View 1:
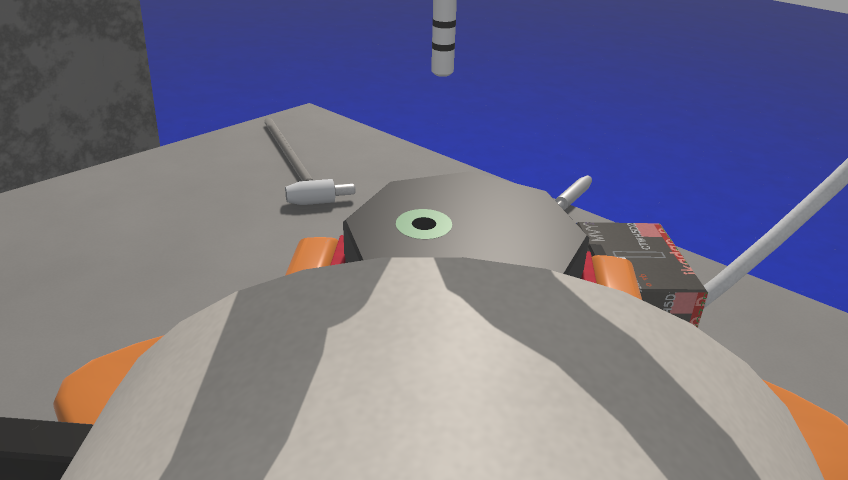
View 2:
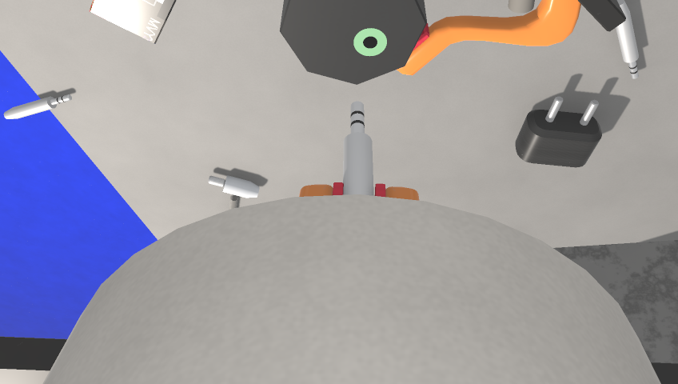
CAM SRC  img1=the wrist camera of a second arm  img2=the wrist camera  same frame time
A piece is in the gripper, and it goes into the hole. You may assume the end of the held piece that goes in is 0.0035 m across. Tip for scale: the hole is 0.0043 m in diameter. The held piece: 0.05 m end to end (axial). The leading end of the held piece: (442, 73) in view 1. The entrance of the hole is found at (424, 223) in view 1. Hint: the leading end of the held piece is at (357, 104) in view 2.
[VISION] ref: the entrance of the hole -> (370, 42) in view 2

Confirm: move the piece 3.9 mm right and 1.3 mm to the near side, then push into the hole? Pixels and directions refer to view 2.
Yes. It's already straight, so go ahead.
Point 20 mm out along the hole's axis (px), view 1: (427, 115)
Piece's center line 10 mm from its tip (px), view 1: (444, 9)
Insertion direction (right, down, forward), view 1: [-0.03, 0.84, 0.55]
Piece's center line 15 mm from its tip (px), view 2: (357, 145)
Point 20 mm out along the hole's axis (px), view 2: (371, 86)
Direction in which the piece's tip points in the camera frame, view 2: [0.01, -0.77, 0.64]
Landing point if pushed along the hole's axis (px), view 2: (356, 46)
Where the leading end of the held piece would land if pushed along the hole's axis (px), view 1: (436, 213)
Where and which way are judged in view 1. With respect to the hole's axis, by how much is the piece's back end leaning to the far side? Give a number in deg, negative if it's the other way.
0
